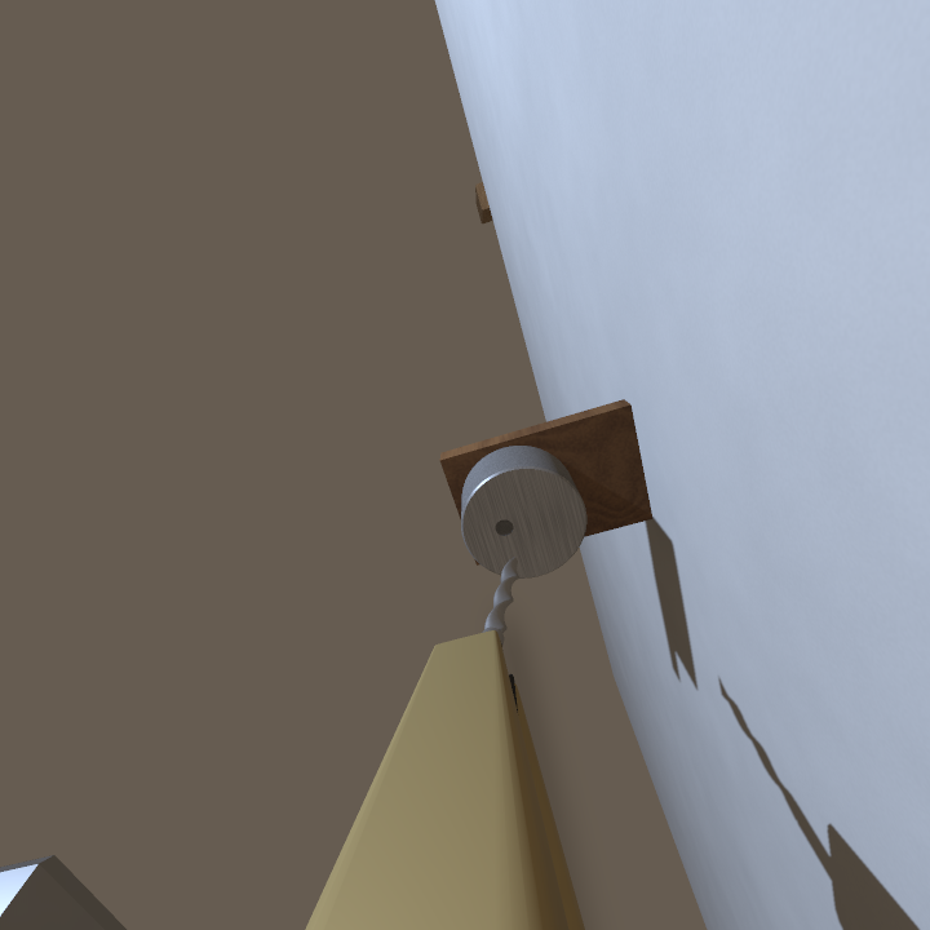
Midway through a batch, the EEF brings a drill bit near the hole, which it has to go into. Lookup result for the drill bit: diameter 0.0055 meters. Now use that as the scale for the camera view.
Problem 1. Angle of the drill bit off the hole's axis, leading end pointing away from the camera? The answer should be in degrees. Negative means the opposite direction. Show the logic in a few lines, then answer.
Leading end at (513, 565)
30 mm back along its center line: (498, 616)
If it were straight, that would be at (523, 629)
The difference has a component of 13.9 px nearer to the camera
At about 3.22 px/mm, that's 13.9 / 3.22 = 4.3 mm
Its tail end leans asin(4.3 / 30) = 8° that way, so its leading end points further from the camera
Answer: 8
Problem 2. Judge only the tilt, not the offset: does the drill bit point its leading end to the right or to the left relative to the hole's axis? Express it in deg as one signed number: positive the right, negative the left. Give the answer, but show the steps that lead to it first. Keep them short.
Leading end at (513, 565)
30 mm back along its center line: (498, 616)
If it were straight, that would be at (523, 629)
The difference has a component of 22.1 px to the left
At about 3.94 px/mm, that's 22.1 / 3.94 = 5.6 mm
Its tail end leans asin(5.6 / 30) = 11° that way, so its leading end points to the right
Answer: 11
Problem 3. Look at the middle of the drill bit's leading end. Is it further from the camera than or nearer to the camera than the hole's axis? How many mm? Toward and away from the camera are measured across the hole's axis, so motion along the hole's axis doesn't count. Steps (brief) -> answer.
Leading end at (513, 565), hole at (504, 527)
Gap along the axis ≈ 24.4 mm
Pushed straight in, it lands at (507, 527)
Its miss has a component of 0.5 px further from the camera
Scale that way ≈ 2.48 px/mm
Offset = 0.5 / 2.48 = 0.2 mm
Answer: 0.2 mm further
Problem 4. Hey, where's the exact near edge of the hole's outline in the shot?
(503, 519)
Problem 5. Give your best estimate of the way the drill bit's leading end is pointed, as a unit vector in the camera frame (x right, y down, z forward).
[0.20, -0.25, 0.95]
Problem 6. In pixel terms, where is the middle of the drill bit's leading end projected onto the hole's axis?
(509, 565)
